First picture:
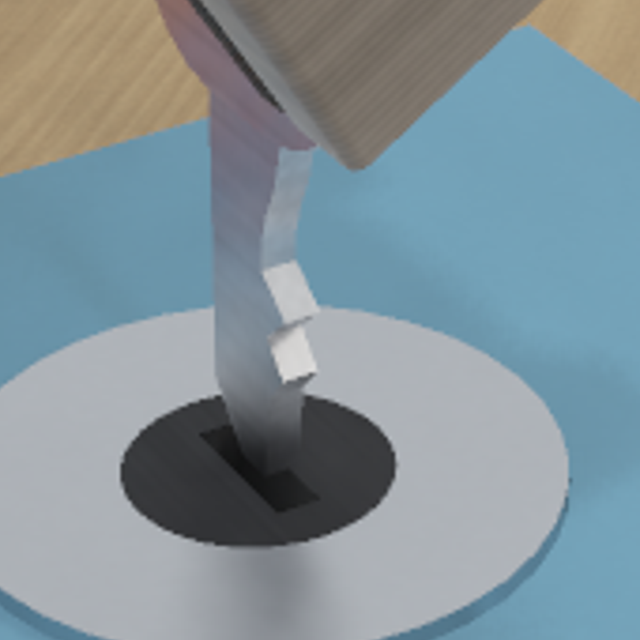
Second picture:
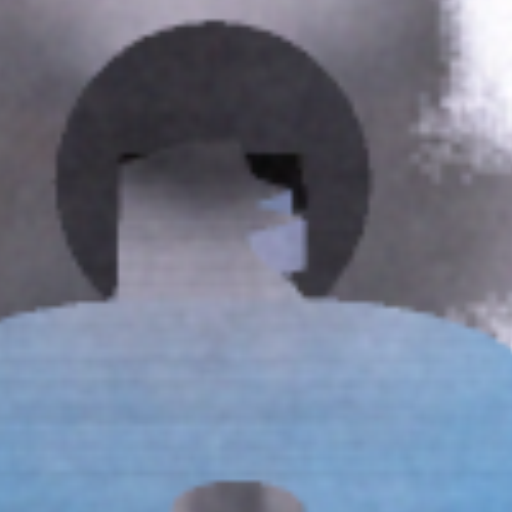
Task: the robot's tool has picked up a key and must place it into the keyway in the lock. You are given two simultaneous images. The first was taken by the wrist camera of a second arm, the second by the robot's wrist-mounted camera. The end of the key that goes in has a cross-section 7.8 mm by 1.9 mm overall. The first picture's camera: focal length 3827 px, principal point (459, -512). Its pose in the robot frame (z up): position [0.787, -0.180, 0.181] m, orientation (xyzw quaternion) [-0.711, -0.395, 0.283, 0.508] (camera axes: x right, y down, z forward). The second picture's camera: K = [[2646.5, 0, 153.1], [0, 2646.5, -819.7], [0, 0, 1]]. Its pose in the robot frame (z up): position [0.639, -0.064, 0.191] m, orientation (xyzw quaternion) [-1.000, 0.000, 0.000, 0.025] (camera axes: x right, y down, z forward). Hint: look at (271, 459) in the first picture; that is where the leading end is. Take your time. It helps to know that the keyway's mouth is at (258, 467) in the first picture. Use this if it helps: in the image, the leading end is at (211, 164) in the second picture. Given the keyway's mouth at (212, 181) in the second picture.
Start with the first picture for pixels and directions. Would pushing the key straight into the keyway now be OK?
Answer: No. Shift the key 0.6 mm left. Then guide it straight in.
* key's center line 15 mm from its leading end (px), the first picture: (266, 193)
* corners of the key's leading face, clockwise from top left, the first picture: (242, 454), (276, 442), (299, 464), (265, 476)
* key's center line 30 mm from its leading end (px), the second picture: (231, 462)
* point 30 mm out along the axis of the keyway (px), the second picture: (233, 484)
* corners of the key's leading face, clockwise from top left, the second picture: (184, 141), (238, 141), (238, 187), (184, 187)
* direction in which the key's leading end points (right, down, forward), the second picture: [0.00, 0.05, 1.00]
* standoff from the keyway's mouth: 0.1 mm
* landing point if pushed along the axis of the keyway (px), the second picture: (211, 163)
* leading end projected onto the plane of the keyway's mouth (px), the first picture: (271, 462)
